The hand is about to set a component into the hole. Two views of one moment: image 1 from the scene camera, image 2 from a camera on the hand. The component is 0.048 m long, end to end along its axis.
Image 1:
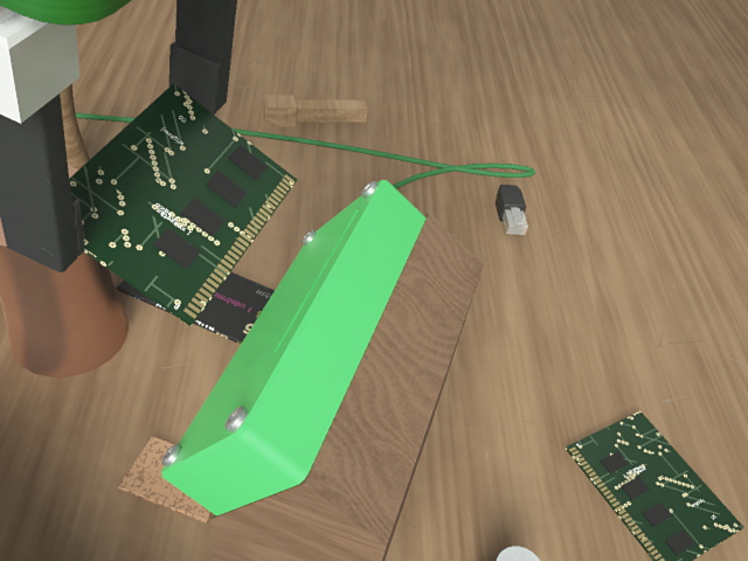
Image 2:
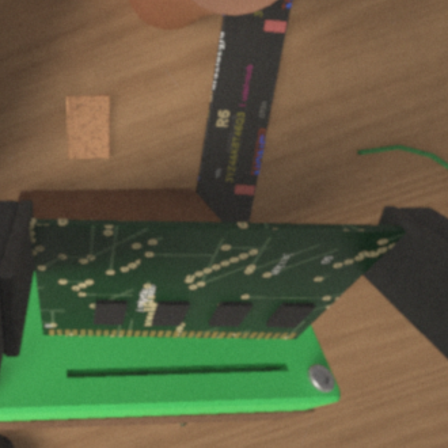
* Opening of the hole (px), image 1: x=320, y=274
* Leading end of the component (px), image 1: x=249, y=245
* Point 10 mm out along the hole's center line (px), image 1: x=295, y=252
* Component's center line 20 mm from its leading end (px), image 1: x=193, y=204
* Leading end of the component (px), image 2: x=169, y=334
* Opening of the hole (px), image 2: x=177, y=370
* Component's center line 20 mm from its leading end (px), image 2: x=184, y=299
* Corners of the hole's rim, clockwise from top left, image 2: x=68, y=369, x=283, y=362, x=286, y=371, x=68, y=378
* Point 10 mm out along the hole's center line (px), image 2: x=185, y=363
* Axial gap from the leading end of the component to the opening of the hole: 21.8 mm
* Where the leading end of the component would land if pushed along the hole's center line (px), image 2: x=155, y=353
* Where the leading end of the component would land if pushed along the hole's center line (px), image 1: x=304, y=293
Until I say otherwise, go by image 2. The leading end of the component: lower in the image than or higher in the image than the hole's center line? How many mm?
4.3 mm higher
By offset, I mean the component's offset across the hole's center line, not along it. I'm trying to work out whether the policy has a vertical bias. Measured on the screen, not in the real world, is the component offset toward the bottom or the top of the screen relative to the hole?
Top
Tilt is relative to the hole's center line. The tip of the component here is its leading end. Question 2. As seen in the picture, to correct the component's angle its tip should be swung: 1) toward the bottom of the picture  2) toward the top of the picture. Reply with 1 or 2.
2
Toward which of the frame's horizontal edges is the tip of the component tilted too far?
Toward the bottom edge
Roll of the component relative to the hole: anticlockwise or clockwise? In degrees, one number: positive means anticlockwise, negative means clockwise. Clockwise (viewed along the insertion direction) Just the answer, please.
-2
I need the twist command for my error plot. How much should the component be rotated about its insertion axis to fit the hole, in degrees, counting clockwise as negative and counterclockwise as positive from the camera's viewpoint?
2°
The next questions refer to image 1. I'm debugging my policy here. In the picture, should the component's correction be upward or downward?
Upward
